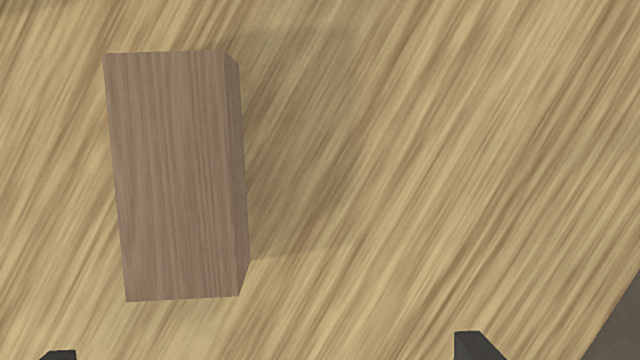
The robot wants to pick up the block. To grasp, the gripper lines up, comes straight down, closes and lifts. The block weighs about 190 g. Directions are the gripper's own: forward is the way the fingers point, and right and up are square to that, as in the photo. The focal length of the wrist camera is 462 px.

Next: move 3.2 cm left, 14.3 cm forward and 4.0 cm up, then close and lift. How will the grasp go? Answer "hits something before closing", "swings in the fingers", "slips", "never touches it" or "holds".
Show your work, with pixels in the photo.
Open fingertips: (134, 164) and (314, 158)
Their height above the table: 0.5 cm
Way in: clear.
The fingers overlap it by 4.9 cm from their tips.
Width at the pads: 5.2 cm
Once gripped, the pads press on it head-on.
Weight: about 190 g
Center of mass: (187, 172), 0.3 cm horizontally from the middle of where it's gripped
The pads can hold that.
Answer: holds

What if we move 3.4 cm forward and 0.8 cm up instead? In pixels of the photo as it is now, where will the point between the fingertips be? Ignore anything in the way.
(272, 284)

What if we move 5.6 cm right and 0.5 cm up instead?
(475, 328)

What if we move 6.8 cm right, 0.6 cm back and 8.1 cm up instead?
(541, 32)
